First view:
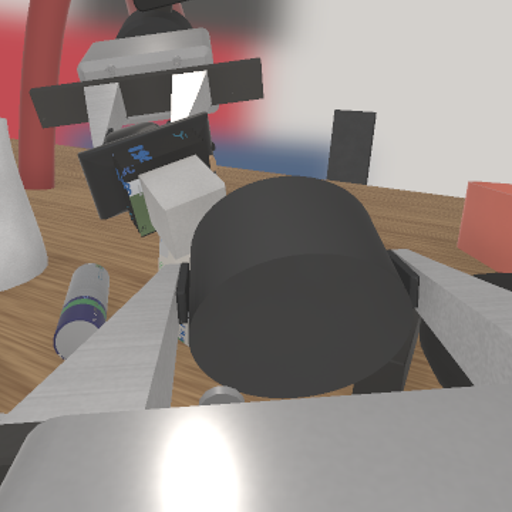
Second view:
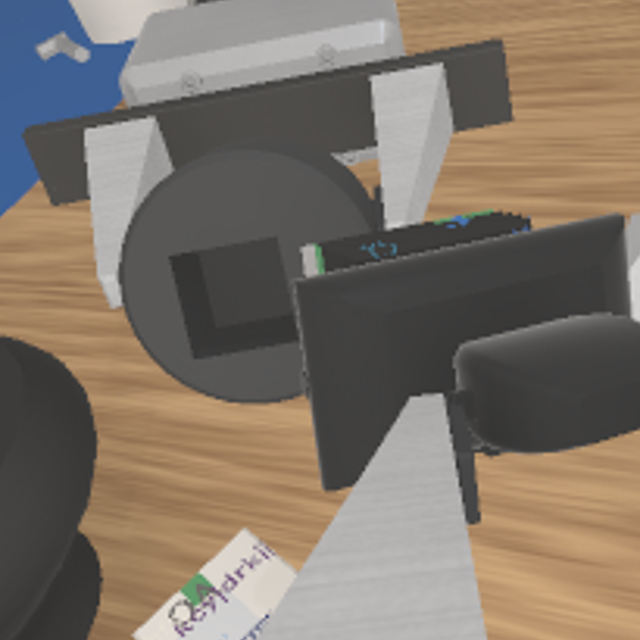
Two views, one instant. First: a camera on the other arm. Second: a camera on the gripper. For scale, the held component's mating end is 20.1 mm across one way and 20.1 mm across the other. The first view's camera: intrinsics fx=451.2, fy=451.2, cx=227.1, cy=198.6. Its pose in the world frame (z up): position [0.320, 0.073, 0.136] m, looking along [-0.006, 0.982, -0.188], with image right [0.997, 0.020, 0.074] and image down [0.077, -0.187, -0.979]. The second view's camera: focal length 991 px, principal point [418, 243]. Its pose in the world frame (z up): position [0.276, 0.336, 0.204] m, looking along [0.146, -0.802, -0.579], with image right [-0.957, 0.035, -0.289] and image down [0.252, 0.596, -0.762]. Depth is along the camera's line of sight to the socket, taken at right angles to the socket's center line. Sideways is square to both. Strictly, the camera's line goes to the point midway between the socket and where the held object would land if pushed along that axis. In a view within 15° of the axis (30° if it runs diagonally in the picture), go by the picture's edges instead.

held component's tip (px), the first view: [200, 223]
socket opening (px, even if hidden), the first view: [292, 255]
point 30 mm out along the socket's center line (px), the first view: [277, 193]
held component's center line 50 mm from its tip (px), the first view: [145, 155]
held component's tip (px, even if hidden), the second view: [362, 292]
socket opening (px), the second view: [234, 298]
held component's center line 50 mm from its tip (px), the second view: [514, 359]
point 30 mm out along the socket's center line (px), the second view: [201, 346]
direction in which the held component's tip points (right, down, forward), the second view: [-0.43, -0.12, 0.89]
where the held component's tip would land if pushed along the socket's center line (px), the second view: [366, 271]
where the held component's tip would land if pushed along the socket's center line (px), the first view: [200, 259]
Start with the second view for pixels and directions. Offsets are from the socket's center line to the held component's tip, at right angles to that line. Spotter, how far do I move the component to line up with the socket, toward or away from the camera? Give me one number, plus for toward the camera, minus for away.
-15 mm
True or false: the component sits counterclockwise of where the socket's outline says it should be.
False.
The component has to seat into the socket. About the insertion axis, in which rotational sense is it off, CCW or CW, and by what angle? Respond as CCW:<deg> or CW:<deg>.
CW:4
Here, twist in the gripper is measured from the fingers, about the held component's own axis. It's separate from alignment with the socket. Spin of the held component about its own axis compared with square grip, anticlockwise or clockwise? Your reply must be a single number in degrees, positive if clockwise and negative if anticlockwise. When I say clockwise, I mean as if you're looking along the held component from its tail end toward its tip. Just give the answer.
0
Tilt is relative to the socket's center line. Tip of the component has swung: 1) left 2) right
1
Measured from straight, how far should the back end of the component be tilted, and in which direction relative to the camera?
14°, away from the camera
